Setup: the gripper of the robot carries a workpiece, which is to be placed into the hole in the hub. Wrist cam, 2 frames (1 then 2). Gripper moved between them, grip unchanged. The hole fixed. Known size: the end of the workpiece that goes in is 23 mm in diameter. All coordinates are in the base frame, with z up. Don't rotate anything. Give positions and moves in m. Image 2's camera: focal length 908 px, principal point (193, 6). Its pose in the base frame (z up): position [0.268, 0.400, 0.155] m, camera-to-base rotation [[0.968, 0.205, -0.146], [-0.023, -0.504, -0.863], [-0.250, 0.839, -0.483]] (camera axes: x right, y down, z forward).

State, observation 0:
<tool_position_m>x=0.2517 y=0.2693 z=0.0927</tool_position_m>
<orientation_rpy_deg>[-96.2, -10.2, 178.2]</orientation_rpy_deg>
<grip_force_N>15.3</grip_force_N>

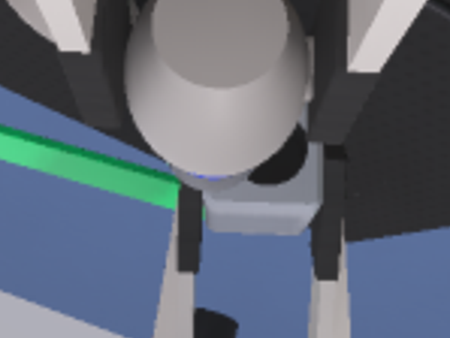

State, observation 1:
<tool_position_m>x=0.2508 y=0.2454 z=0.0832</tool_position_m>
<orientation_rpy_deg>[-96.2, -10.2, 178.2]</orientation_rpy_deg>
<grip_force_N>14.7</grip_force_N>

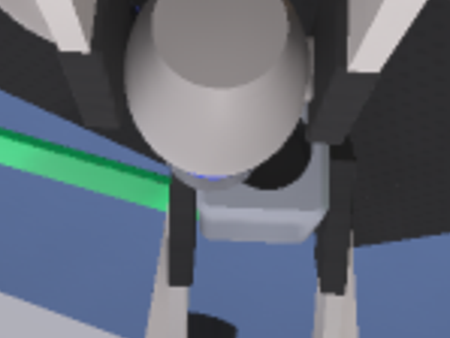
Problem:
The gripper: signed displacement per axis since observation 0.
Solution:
x=-0.0009 y=-0.0239 z=-0.0095
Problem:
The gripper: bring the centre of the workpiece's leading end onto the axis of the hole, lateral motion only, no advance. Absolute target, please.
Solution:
x=0.2636 y=0.2462 z=0.0748
